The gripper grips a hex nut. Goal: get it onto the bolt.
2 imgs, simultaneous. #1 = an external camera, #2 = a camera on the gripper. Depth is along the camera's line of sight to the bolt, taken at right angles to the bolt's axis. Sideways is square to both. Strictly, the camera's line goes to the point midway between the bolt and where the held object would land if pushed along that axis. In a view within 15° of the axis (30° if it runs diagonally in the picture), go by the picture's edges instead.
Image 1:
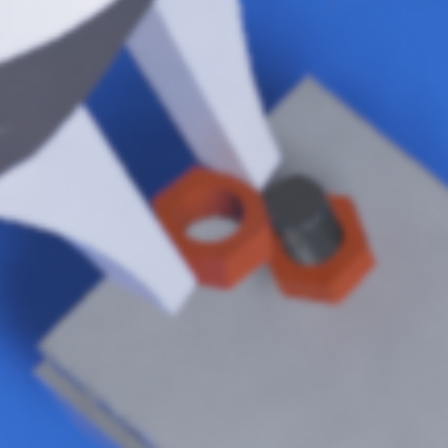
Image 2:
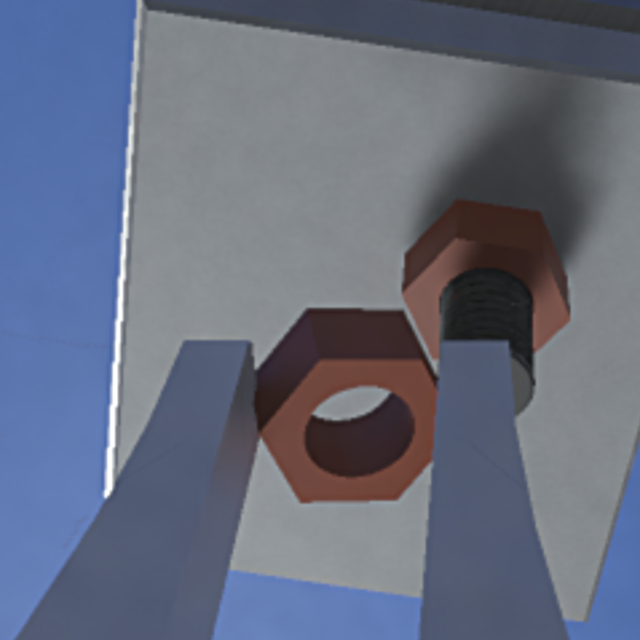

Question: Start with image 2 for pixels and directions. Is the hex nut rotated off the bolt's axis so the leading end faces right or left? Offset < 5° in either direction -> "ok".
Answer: Left
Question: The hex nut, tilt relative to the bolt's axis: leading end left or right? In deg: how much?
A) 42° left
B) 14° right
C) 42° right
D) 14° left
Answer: D
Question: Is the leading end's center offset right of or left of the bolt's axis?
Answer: Left
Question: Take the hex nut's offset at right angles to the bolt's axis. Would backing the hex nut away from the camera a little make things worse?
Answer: No
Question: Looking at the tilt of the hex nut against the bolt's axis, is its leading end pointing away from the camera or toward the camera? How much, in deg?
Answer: Away, 1°
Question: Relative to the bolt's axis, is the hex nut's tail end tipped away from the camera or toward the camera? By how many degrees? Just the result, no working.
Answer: Toward, 1°
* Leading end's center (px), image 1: (214, 245)
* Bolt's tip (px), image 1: (295, 201)
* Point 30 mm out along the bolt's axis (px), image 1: (254, 119)
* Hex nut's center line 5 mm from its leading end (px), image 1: (212, 226)
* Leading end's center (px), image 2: (344, 376)
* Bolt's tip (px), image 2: (486, 388)
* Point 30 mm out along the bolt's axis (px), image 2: (486, 618)
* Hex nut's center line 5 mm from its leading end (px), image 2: (353, 409)
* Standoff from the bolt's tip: 0.5 cm
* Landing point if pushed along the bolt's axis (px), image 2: (348, 348)
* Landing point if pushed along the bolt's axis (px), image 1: (221, 256)
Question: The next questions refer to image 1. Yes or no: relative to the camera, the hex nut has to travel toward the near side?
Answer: No
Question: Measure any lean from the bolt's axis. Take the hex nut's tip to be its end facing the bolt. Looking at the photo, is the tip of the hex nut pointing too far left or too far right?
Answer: It's pointing too far left.
